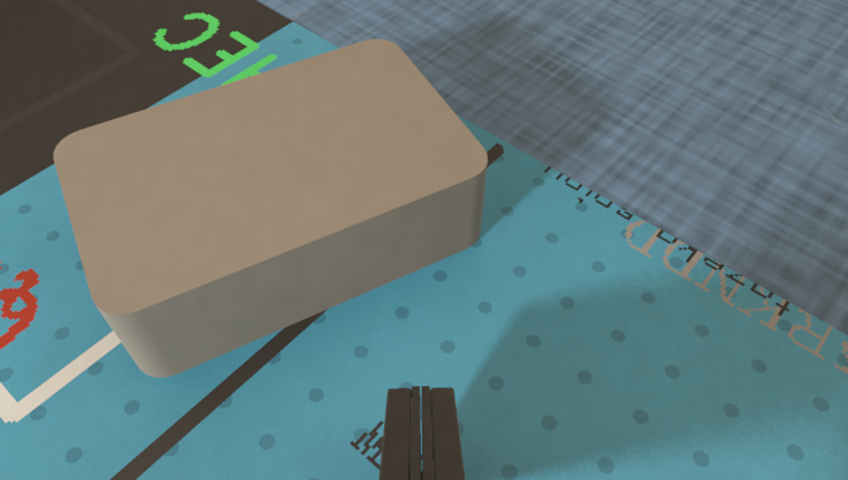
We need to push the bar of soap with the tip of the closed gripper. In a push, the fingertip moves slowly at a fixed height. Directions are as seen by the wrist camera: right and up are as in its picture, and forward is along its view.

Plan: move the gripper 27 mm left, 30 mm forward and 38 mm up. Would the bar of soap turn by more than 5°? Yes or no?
No
